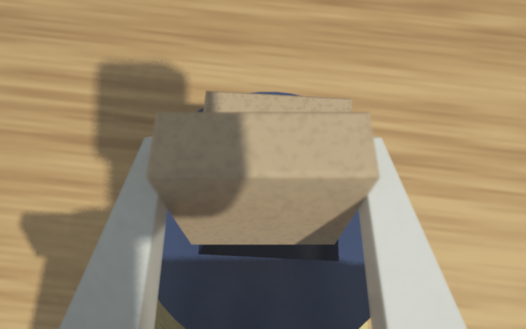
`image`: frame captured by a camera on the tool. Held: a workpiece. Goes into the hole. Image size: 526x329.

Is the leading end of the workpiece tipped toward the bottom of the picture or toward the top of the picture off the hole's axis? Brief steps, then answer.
Leading end at [263, 222]
30 mm back along its center line: [263, 172]
If it were straight, that would be at [268, 184]
The difference has a component of 11.9 px toward the top of the picture
At about 5.19 px/mm, that's 11.9 / 5.19 = 2.3 mm
Its rear end leans asin(2.3 / 30) = 4° that way, so its leading end points toward the bottom of the picture
Answer: Down
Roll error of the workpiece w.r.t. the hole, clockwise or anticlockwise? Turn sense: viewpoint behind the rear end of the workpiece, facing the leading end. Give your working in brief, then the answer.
Across its leading end, its midline runs from [197, 222] to [328, 222]
Matched to the hole, that would run from [197, 219] to [328, 225]
So it's rolled about 2° anticlockwise
Answer: Anticlockwise
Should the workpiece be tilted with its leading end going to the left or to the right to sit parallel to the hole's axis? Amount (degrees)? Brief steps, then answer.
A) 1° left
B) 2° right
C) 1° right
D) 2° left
Leading end at [263, 222]
30 mm back along its center line: [263, 172]
If it were straight, that would be at [268, 184]
The difference has a component of 5.2 px to the left
At about 5.5 px/mm, that's 5.2 / 5.5 = 0.9 mm
Its rear end leans asin(0.9 / 30) = 2° that way, so its leading end points to the right
Answer: D
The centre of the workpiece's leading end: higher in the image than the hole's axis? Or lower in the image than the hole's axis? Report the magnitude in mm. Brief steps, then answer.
Leading end at [263, 222], hole at [269, 231]
Gap along the axis ≈ 7.5 mm
Pushed straight in, it lands at [262, 228]
Its miss has a component of 2.3 px toward the top of the picture
Scale that way ≈ 3.63 px/mm
Offset = 2.3 / 3.63 = 0.6 mm
Answer: 0.6 mm higher
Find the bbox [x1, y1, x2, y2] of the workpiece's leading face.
[195, 203, 330, 242]
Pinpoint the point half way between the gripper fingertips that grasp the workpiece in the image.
[262, 142]
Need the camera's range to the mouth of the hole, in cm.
10.3 cm
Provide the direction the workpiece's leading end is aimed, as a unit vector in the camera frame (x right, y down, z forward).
[0.00, 0.45, 0.90]
